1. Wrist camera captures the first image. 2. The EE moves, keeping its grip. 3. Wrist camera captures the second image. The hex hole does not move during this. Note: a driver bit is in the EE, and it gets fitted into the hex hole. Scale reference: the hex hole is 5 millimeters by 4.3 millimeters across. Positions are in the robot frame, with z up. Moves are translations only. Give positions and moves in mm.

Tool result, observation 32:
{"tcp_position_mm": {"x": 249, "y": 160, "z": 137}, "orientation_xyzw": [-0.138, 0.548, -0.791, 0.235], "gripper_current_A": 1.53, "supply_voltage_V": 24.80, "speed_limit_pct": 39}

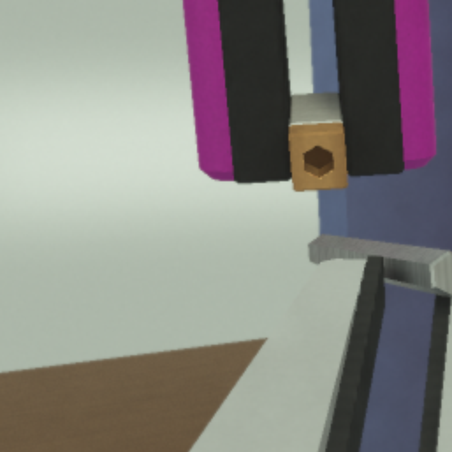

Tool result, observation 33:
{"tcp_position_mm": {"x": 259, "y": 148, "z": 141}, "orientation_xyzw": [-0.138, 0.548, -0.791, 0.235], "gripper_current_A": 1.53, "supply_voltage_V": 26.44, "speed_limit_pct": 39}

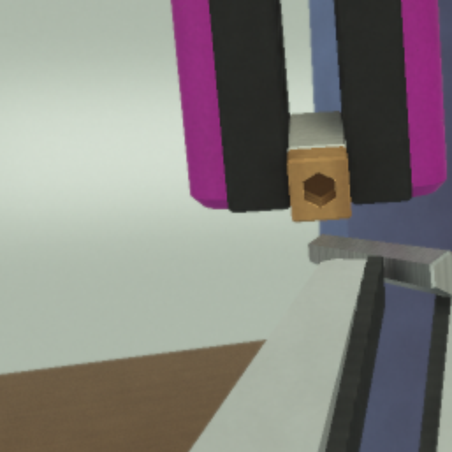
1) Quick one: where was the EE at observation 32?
{"x": 249, "y": 160, "z": 137}

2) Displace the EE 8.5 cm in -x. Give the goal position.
{"x": 174, "y": 148, "z": 141}
